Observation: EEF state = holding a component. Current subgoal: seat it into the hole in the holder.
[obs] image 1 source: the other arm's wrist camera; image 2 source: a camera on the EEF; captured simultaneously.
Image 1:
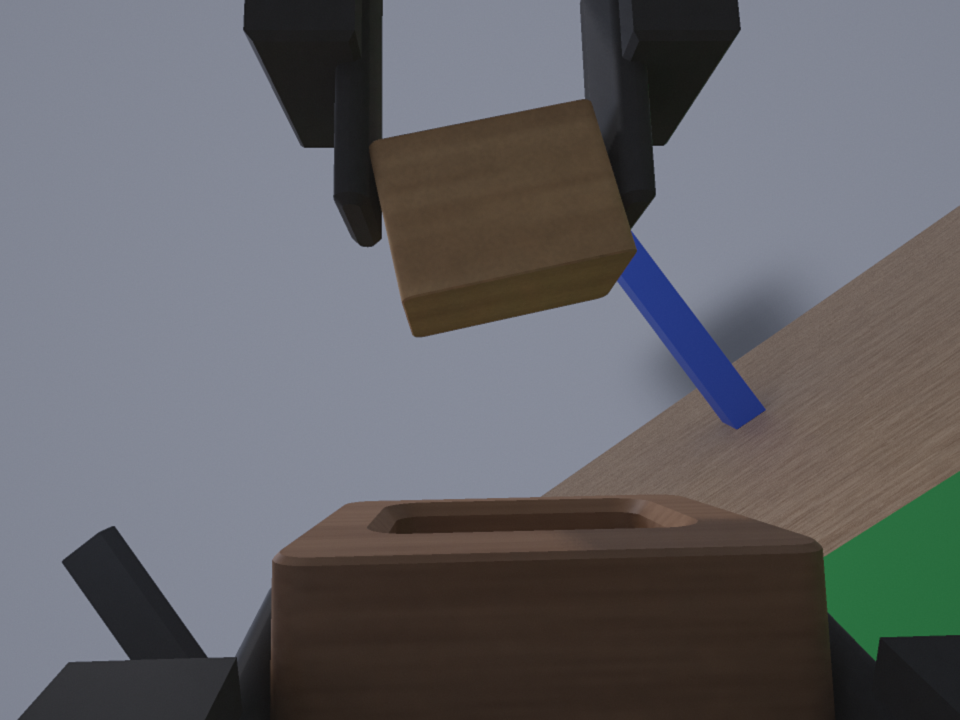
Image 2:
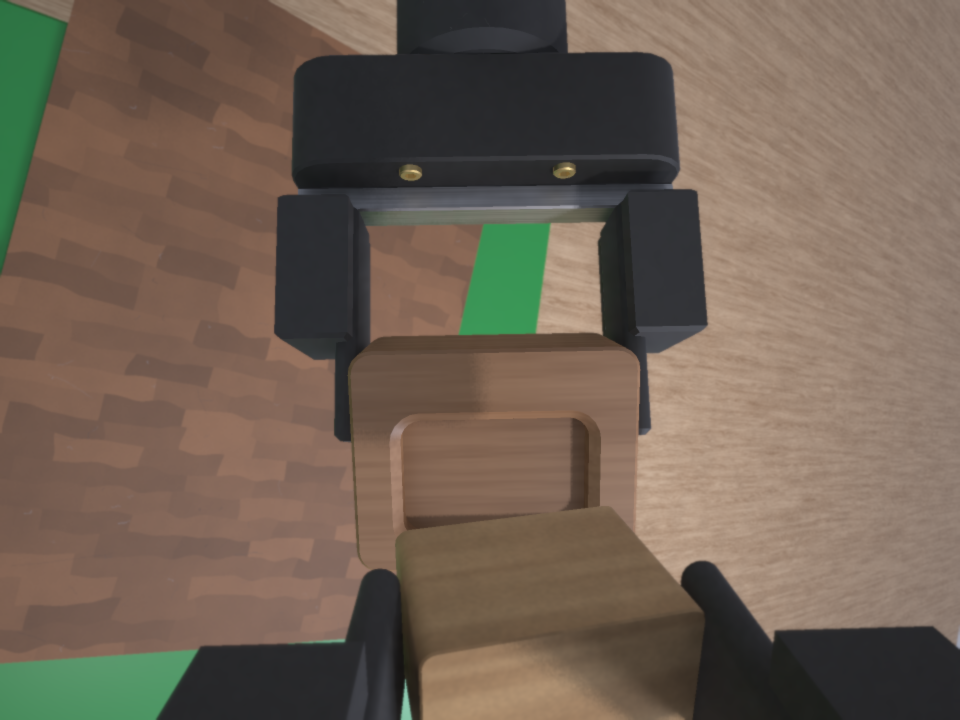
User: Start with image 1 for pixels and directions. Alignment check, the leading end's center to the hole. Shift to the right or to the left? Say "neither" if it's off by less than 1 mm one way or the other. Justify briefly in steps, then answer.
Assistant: Leading end at [516, 298], hole at [524, 512]
Gap along the axis ≈ 32.1 mm
Pushed straight in, it lands at [521, 509]
Its miss has a component of 3.0 px to the left
Scale that way ≈ 6.83 px/mm
Offset = 3.0 / 6.83 = 0.4 mm
Answer: neither

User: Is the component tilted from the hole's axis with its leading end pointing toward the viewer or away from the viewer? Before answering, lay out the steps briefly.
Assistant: If it were straight, the component would be seen about 102° from end-on
It's seen about 107° from end-on
Its tail end leans 107 - 102 = 5° away from the viewer, so its leading end points toward the viewer
Answer: toward

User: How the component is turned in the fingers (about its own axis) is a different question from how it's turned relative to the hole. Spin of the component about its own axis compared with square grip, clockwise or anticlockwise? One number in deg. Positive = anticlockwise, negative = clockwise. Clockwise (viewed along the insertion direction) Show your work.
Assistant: Across its leading end, its midline runs from [407, 322] to [622, 275]
Square in the fingers, that would run from [407, 321] to [621, 275]
So it's rolled about 1° clockwise
Answer: -1

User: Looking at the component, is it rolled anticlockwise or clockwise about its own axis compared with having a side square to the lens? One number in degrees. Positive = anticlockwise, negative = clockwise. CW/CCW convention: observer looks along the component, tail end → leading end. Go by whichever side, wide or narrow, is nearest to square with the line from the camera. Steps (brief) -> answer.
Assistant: Across its leading end, its midline runs from [407, 322] to [622, 275]
Square to the camera, that would run from [410, 326] to [625, 269]
So it's rolled about 9° anticlockwise
Answer: 9

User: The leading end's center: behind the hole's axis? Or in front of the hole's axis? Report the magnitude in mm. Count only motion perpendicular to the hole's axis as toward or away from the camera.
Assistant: 3.2 mm behind

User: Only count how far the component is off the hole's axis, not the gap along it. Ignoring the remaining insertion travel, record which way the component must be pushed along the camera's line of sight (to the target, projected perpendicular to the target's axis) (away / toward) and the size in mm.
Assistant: Toward, 3.2 mm
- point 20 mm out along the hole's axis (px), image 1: [521, 374]
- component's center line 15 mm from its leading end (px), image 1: [493, 211]
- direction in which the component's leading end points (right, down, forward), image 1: [0.23, 0.95, -0.21]
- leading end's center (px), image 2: [508, 577]
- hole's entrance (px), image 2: [496, 482]
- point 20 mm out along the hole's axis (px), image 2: [502, 524]
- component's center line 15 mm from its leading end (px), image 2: [540, 646]
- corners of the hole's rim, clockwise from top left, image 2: [398, 423], [591, 419], [589, 539], [403, 543]
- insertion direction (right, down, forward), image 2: [-0.02, -0.17, 0.99]
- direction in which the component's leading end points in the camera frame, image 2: [-0.23, -0.28, 0.93]
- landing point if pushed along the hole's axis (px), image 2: [496, 497]

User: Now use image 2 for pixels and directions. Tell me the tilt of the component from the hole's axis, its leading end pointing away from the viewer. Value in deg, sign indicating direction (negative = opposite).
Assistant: -9
